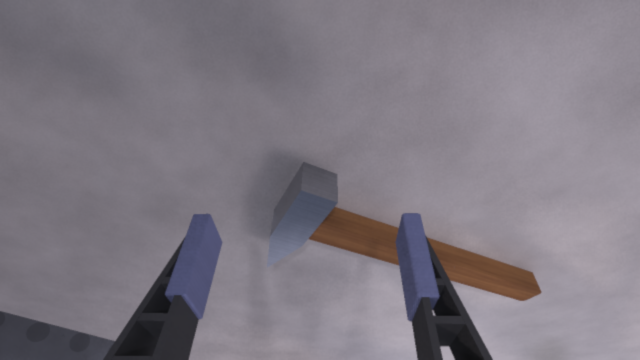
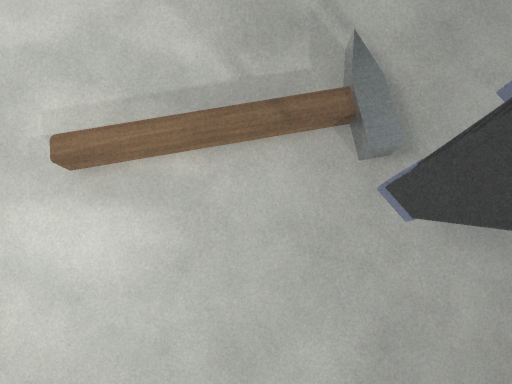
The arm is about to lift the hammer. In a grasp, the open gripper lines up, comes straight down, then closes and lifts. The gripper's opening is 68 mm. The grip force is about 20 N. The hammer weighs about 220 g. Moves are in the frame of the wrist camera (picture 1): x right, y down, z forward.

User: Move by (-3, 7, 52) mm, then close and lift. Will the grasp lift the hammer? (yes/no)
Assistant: no

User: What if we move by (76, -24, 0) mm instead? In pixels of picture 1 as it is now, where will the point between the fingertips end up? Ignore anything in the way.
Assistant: (509, 163)

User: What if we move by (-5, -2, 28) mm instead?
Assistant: (298, 214)

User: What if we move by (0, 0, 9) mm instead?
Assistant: (307, 225)

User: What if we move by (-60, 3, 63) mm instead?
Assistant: (204, 217)

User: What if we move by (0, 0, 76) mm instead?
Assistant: (311, 210)

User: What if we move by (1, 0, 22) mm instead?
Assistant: (311, 221)
